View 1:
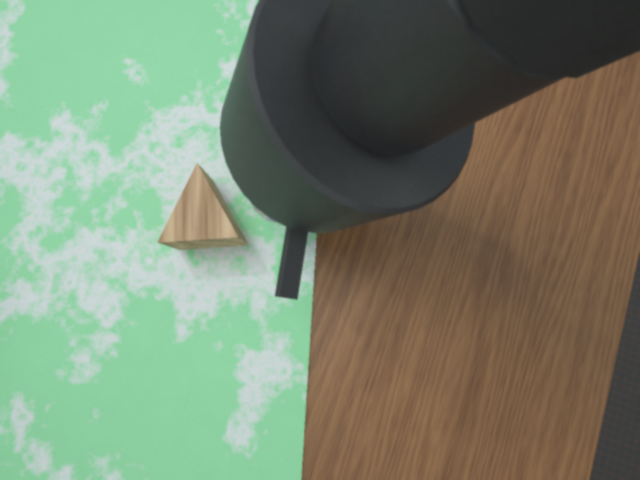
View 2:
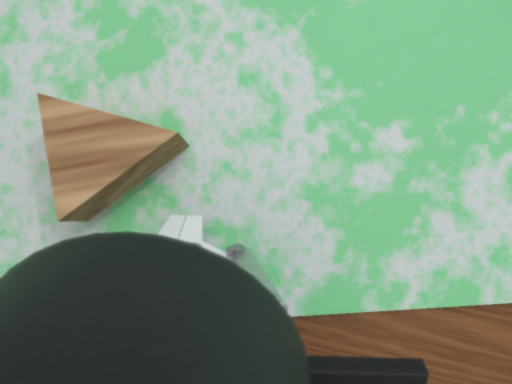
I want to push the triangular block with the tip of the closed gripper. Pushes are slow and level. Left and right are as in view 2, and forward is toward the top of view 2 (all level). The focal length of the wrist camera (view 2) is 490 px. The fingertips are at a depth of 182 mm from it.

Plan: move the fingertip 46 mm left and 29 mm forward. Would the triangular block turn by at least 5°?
Yes

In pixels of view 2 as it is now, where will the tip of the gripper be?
(64, 162)

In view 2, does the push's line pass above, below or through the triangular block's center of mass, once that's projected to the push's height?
Below it
